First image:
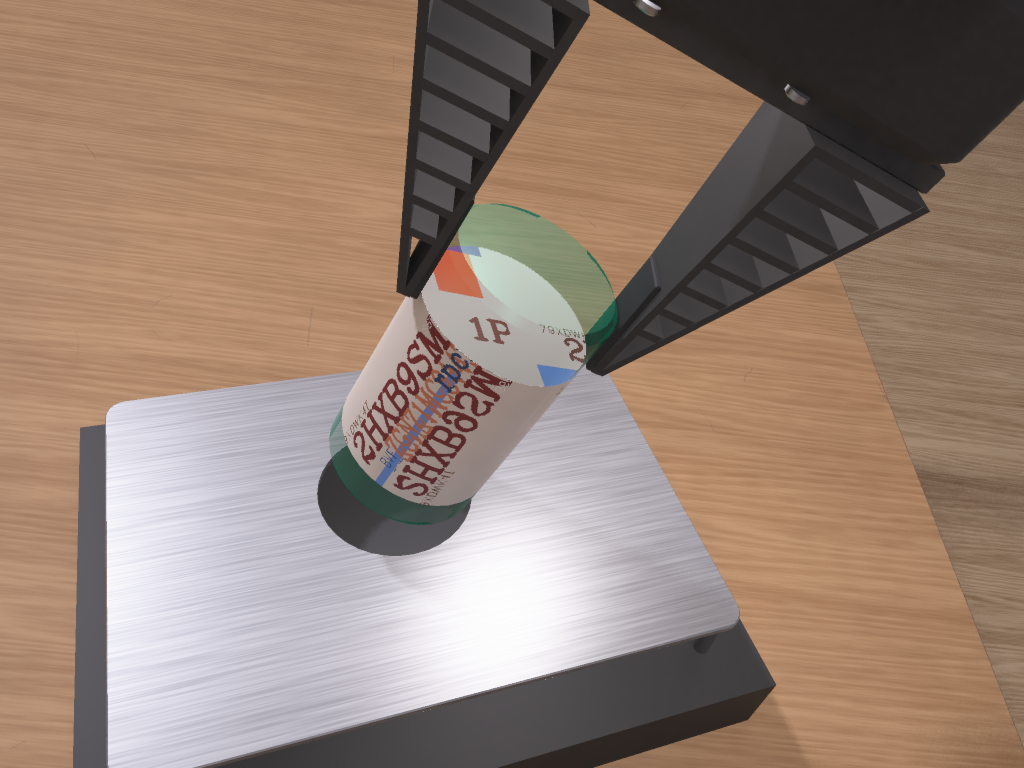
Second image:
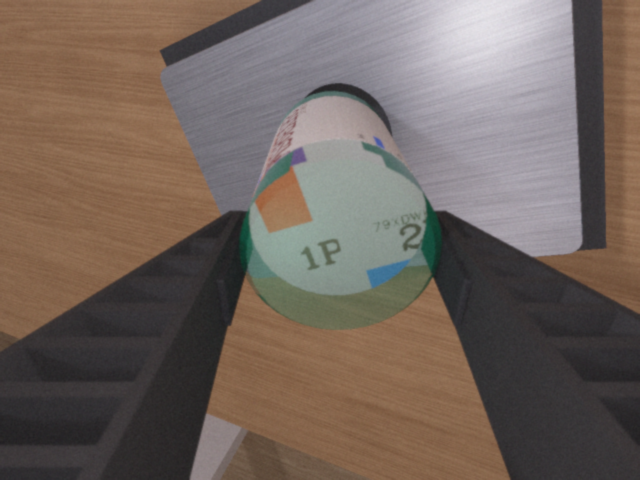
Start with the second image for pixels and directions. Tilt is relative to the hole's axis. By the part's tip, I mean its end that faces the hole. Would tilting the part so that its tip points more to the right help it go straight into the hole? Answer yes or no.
yes
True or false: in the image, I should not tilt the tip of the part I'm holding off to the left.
True
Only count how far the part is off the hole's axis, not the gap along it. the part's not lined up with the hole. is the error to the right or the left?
to the right
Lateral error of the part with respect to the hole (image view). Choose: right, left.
Right
